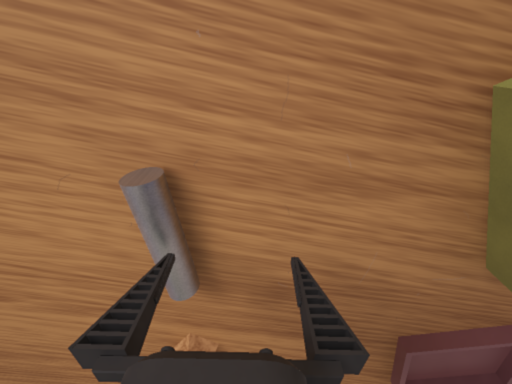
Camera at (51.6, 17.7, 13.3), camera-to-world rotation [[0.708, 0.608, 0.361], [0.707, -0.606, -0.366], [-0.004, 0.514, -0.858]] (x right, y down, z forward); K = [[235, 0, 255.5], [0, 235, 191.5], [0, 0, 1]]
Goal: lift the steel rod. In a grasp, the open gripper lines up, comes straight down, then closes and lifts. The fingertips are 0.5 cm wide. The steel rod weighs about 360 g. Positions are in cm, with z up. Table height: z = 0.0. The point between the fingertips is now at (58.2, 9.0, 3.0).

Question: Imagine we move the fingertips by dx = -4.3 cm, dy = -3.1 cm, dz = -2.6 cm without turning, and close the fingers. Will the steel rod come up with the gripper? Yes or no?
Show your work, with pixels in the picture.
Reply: Open fingertips: (109, 218) and (212, 222)
Their height above the table: 0.3 cm
Way in: clear.
The fingers overlap it by 2.1 cm from their tips.
Width at the pads: 2.5 cm
Once gripped, the pads press on it about 10° from head-on.
Weight: about 360 g
Center of mass: (166, 240), 1.0 cm horizontally from the middle of where it's gripped
The pads can hold that.
Answer: Yes

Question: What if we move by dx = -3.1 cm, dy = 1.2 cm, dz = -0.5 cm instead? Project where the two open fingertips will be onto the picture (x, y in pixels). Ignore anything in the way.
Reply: (144, 210) and (269, 214)
